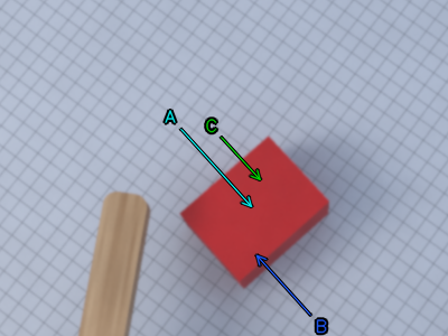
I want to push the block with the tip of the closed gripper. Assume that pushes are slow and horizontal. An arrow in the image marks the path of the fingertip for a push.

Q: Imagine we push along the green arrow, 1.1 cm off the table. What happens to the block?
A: It slides, and turns clockwise by about 20° (seen from above).
